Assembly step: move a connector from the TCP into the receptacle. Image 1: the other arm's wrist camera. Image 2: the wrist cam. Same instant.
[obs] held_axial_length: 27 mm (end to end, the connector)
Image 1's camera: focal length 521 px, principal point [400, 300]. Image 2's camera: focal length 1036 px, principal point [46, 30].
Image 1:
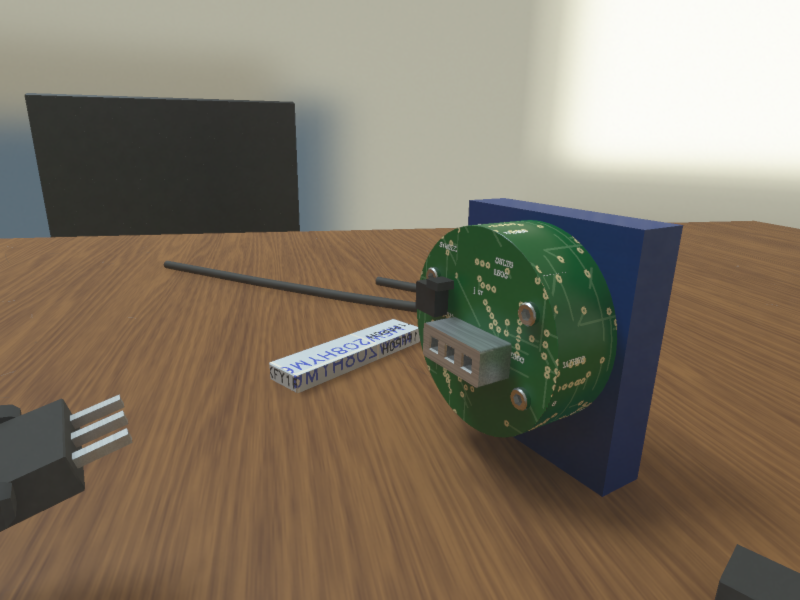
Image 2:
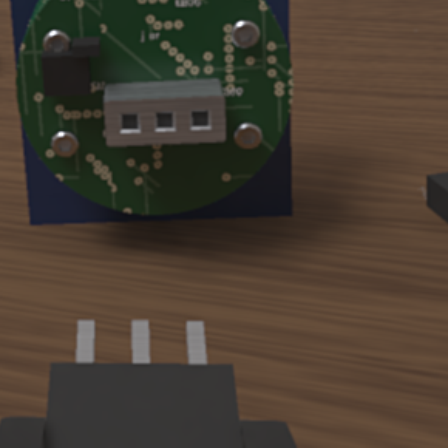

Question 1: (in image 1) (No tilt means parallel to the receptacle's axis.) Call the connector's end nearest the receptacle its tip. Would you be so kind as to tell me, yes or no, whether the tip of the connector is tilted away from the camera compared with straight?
No
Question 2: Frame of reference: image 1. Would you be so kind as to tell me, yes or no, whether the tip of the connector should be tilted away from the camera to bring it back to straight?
Yes
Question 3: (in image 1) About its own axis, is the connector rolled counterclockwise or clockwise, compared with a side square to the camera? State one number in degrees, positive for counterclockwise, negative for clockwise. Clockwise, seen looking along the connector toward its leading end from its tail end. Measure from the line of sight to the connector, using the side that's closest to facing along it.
-29
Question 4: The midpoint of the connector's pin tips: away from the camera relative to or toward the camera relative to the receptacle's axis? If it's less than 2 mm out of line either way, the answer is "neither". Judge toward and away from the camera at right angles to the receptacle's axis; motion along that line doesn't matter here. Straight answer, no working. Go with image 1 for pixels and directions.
Away
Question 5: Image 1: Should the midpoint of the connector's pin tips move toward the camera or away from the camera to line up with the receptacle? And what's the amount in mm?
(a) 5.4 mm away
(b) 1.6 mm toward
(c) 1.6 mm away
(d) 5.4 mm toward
d
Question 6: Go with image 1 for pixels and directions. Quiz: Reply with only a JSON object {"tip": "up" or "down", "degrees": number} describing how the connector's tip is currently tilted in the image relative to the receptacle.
{"tip": "up", "degrees": 13}
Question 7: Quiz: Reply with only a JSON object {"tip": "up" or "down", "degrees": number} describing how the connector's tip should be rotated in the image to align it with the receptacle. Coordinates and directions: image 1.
{"tip": "down", "degrees": 13}
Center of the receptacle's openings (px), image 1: [449, 353]
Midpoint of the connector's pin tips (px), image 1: [125, 417]
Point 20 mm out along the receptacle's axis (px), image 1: [391, 367]
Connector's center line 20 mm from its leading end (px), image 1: [24, 462]
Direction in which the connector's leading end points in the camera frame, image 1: [0.83, -0.38, 0.41]
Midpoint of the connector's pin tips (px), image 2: [140, 326]
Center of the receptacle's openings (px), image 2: [164, 121]
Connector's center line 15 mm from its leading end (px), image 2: [141, 409]
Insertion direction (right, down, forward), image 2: [0.08, -0.28, 0.96]
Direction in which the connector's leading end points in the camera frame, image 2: [0.06, -0.51, 0.86]
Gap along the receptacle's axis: 85.1 mm
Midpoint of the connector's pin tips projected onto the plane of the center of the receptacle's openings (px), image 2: [136, 120]
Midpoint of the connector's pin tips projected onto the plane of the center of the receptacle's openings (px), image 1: [436, 345]
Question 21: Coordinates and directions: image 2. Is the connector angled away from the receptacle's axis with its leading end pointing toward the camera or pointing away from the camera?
Toward
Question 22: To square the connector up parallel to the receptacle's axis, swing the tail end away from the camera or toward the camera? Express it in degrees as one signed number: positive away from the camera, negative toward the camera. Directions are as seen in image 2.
-15
